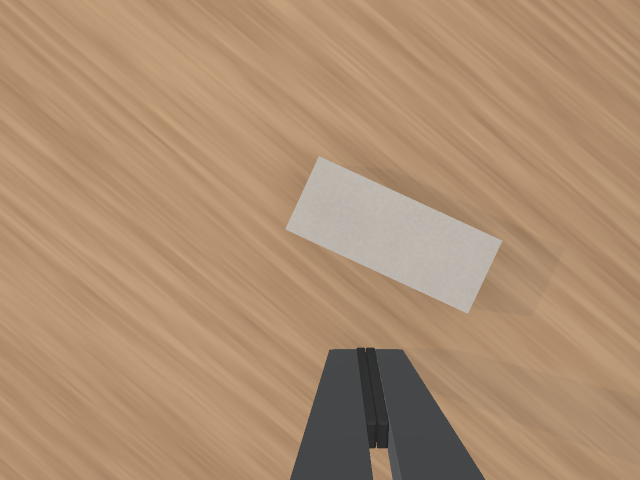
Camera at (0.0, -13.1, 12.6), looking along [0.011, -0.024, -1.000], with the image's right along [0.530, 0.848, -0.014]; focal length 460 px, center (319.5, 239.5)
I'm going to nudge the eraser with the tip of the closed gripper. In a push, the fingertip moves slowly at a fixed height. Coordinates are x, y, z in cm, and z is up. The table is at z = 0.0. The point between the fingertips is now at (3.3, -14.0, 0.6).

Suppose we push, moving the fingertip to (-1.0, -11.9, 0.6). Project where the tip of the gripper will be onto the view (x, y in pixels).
(346, 176)

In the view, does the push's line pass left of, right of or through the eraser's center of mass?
Left of it

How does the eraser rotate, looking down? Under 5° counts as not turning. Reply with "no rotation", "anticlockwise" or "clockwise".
clockwise
